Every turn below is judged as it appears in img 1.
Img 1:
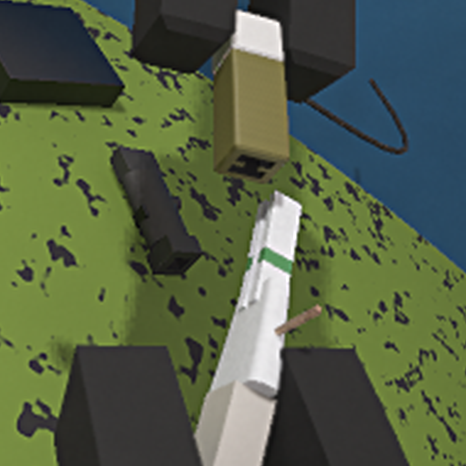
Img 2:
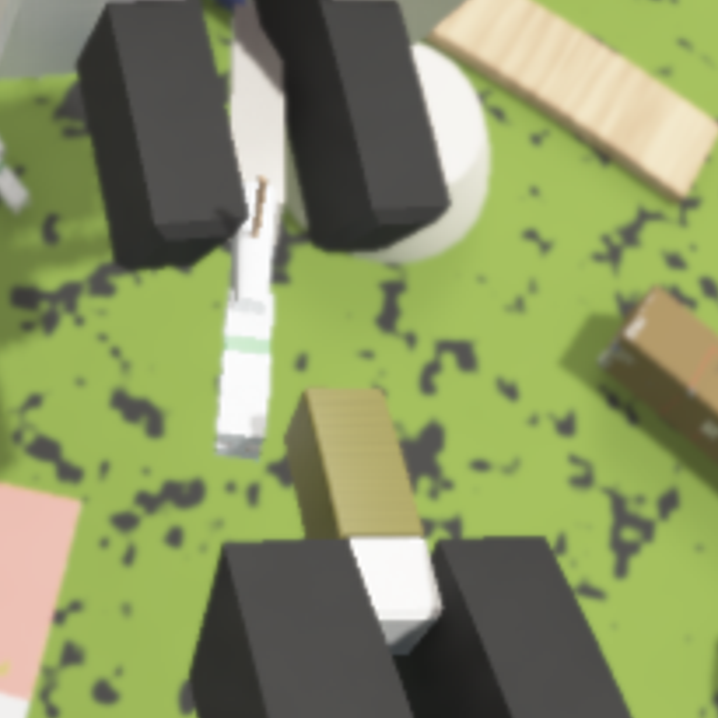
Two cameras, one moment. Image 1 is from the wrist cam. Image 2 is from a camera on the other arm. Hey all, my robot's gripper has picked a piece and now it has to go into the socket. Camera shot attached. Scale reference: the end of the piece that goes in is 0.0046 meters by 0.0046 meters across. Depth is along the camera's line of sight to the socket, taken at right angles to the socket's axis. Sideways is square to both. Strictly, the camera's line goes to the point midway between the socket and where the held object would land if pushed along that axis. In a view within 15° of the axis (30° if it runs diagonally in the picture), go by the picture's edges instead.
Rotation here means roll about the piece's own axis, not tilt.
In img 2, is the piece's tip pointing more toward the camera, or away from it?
toward
